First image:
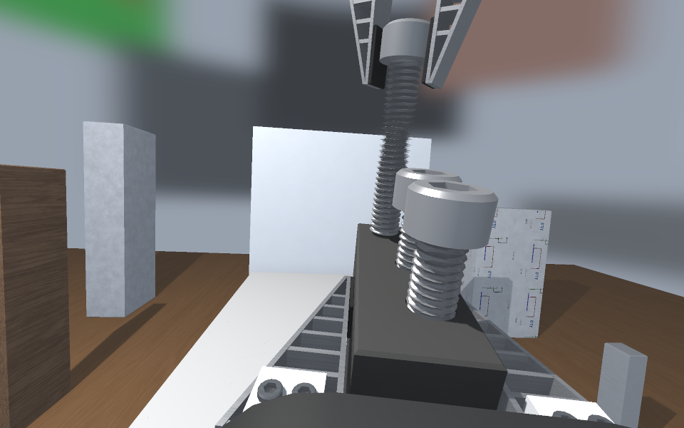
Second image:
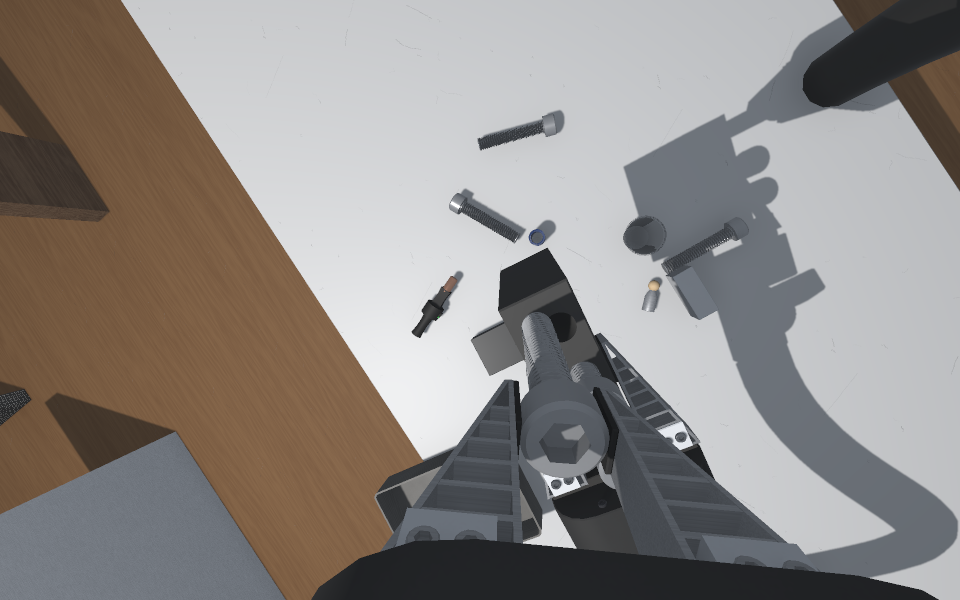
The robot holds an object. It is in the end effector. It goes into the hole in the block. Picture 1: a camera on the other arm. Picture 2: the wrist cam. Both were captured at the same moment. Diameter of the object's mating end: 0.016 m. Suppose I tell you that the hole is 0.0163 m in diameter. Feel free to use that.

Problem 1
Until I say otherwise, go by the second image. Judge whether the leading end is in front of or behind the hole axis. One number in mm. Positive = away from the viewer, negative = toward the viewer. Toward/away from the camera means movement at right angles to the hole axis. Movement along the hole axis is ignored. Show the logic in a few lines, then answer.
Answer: The second image: leading end at (536, 326), hole at (560, 327)
The first image: leading end at (383, 231), hole at (404, 239)
Let g be the gap along the axis, d the offset away from the second image's camera, and s the offset to the right in the second image
s ≈ -11.3 mm
In the second image it looks -4.6 mm out along the axis: 0.36 g + 0.93 d + 0.07 s = -4.6
In the first image it looks 2.8 mm out along the axis: 0.94 g - 0.34 d + 0.01 s = 2.8
Solving: g = 1.4 mm, d = -4.6 mm
Final answer: -4.6
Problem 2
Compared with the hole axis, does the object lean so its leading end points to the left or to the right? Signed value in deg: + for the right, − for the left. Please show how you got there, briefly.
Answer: Leading end at (536, 326)
50 mm back along its center line: (547, 368)
If it were straight, that would be at (546, 370)
The difference has a component of 1.1 px to the right
At about 2.59 px/mm, that's 1.1 / 2.59 = 0.4 mm
Its rear end leans asin(0.4 / 50) = 0° that way
Final answer: 0
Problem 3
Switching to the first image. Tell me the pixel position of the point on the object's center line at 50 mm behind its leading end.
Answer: (396, 136)
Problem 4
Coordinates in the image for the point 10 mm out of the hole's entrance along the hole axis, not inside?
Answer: (406, 221)
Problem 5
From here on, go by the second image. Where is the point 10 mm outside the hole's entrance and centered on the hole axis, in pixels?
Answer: (563, 334)
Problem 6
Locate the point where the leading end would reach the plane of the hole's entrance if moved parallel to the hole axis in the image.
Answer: (536, 325)
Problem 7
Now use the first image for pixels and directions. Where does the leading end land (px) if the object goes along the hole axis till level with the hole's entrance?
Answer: (383, 233)
